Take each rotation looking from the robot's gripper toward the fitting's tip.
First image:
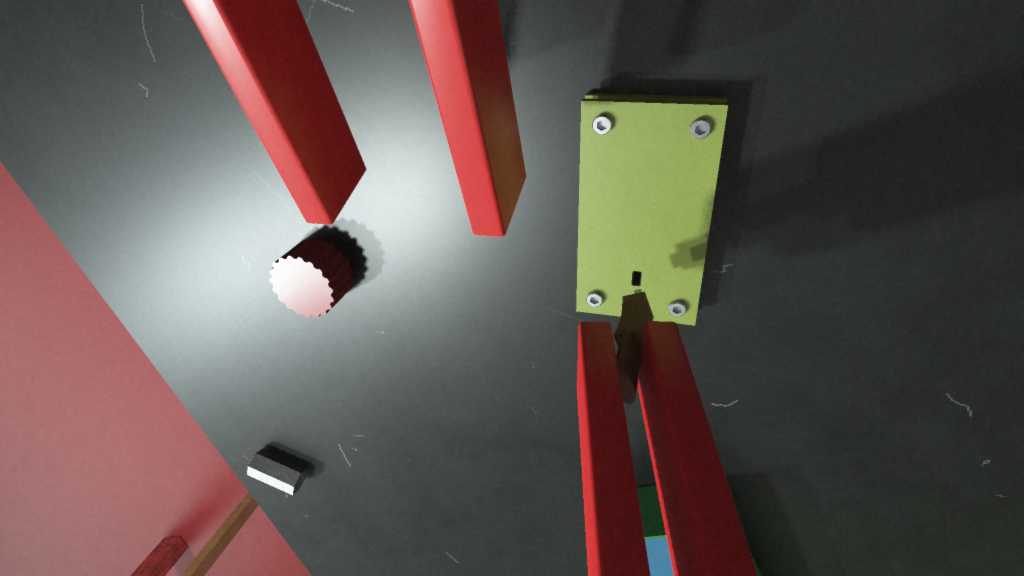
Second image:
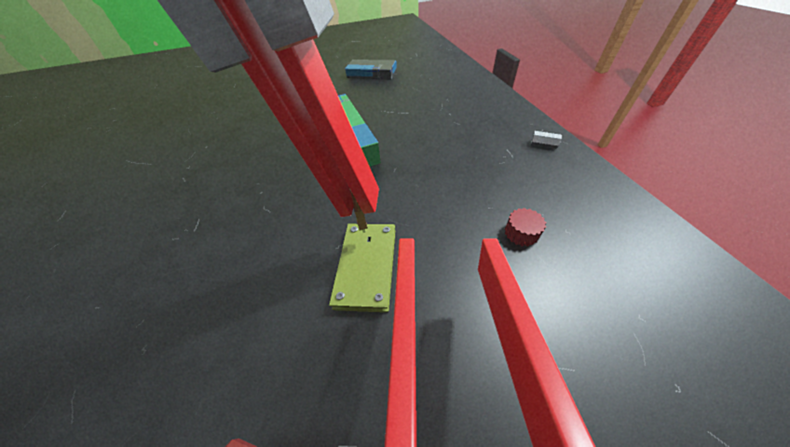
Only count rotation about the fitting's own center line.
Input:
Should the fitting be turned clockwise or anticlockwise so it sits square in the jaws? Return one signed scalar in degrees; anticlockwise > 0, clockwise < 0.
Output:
-21.0
